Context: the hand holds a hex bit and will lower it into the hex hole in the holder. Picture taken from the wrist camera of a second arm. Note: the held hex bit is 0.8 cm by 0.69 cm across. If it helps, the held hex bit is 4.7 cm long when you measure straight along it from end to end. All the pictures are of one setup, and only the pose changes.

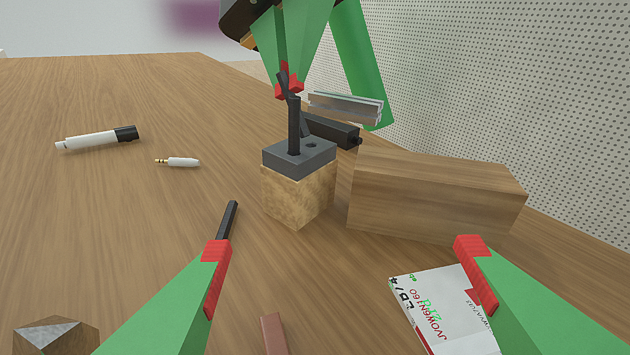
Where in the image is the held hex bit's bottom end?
[305, 136]
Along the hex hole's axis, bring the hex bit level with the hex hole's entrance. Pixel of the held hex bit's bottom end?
[305, 142]
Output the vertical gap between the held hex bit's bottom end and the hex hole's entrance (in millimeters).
4 mm

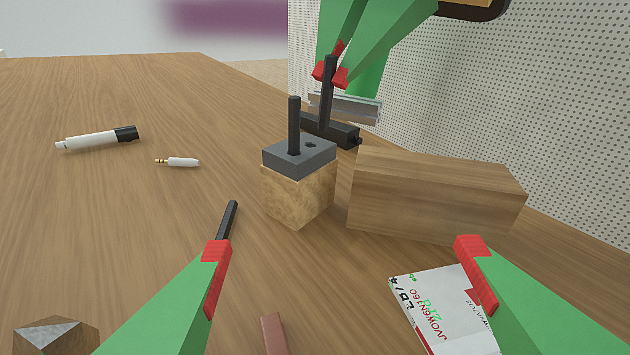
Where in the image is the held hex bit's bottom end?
[322, 129]
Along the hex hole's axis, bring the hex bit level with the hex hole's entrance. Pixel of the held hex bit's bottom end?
[321, 146]
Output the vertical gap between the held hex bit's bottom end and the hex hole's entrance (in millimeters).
13 mm

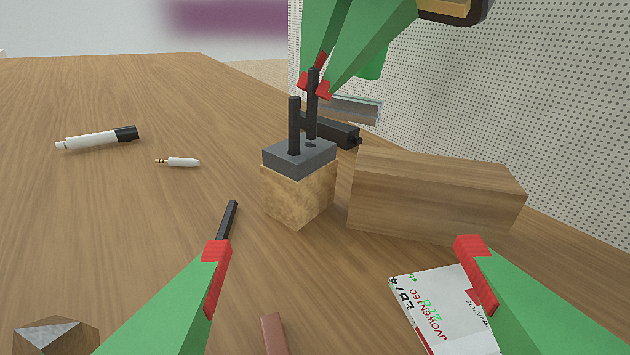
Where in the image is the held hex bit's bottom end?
[311, 138]
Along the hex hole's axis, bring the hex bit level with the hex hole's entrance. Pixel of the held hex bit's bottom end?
[310, 144]
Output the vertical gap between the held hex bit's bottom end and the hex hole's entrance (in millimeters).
5 mm

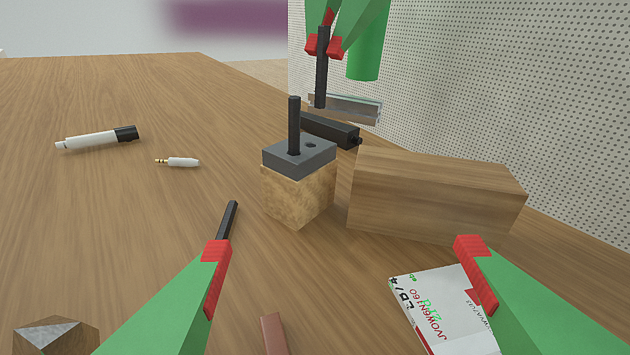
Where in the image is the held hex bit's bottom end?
[319, 107]
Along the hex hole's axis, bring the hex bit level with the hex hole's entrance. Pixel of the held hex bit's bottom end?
[317, 146]
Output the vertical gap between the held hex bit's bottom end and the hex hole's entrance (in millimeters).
28 mm

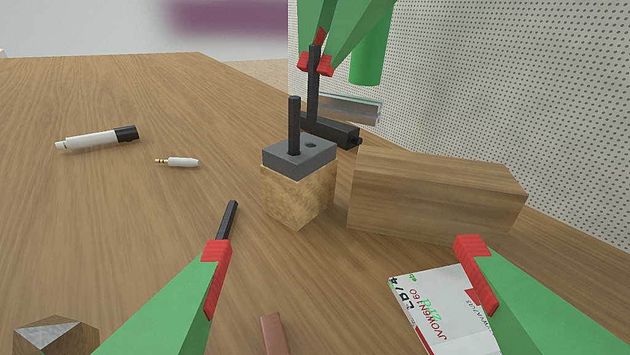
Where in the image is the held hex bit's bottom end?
[311, 120]
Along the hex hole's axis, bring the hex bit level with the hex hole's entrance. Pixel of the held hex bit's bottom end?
[310, 144]
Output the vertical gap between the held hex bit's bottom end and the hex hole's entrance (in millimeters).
18 mm

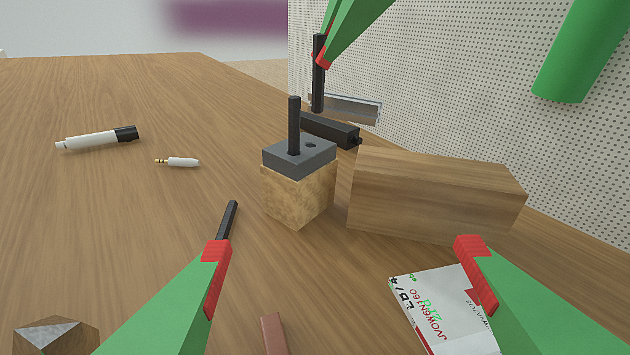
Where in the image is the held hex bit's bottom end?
[317, 111]
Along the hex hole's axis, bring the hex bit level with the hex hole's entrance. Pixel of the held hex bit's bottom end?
[315, 144]
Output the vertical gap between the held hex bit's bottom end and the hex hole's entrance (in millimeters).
24 mm

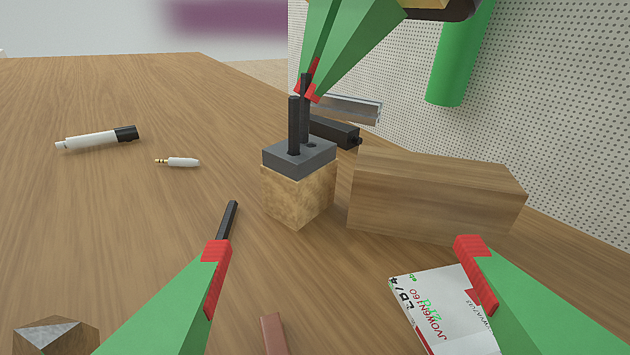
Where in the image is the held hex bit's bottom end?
[303, 142]
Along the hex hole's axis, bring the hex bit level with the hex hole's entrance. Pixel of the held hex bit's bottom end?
[303, 142]
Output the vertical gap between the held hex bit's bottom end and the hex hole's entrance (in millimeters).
1 mm
